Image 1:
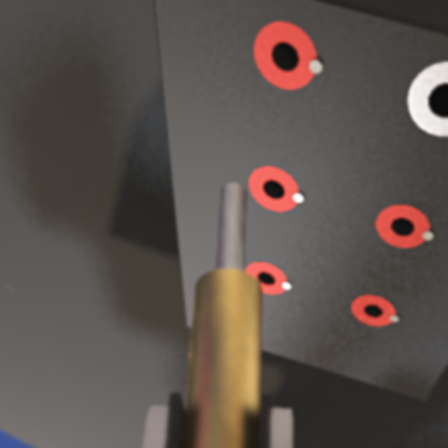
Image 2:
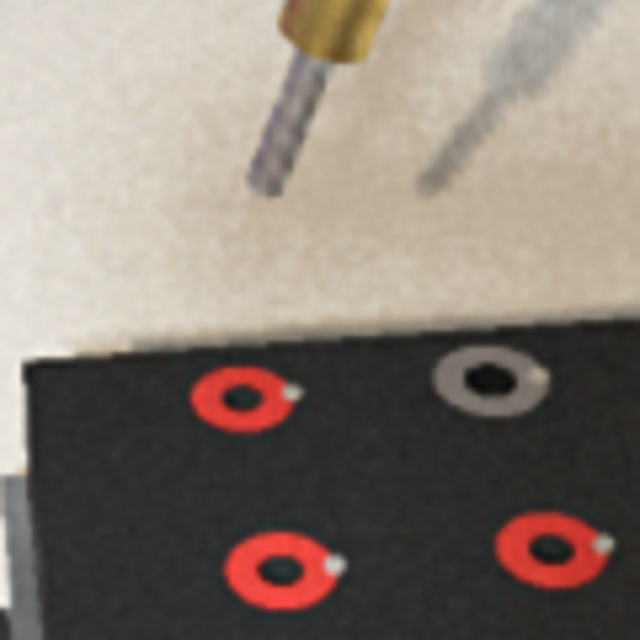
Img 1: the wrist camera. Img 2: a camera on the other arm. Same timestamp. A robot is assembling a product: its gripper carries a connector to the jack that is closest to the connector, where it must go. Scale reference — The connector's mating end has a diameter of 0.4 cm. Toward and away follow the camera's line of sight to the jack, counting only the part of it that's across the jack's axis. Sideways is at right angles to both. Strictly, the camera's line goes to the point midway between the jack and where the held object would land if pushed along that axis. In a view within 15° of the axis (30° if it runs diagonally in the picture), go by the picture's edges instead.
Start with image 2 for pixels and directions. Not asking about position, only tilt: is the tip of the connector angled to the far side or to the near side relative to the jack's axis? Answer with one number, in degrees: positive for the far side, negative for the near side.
-2
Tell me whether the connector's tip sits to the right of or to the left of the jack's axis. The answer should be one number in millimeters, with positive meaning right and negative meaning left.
1.5
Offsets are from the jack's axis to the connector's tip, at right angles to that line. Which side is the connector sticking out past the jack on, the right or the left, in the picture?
right
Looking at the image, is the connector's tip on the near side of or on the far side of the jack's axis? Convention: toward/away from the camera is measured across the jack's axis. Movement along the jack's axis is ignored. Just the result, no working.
near side
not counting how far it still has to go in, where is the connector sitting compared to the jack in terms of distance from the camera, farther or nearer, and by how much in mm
nearer, 2.0 mm
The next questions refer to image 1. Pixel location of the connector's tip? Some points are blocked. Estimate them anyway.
(233, 190)
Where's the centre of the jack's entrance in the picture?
(285, 56)
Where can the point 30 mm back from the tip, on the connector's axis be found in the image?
(225, 368)
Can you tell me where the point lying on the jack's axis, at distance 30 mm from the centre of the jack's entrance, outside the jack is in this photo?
(221, 186)
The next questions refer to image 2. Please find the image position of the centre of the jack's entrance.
(242, 398)
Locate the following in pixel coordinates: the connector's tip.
(262, 190)
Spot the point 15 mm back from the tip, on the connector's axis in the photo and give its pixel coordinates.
(312, 63)
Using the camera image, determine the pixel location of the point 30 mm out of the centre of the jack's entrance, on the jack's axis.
(248, 160)
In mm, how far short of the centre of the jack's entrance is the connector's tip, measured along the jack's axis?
27.9 mm
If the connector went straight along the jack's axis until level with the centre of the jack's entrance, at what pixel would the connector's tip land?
(256, 410)
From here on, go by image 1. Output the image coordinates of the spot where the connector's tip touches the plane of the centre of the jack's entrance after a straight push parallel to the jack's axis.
(290, 71)
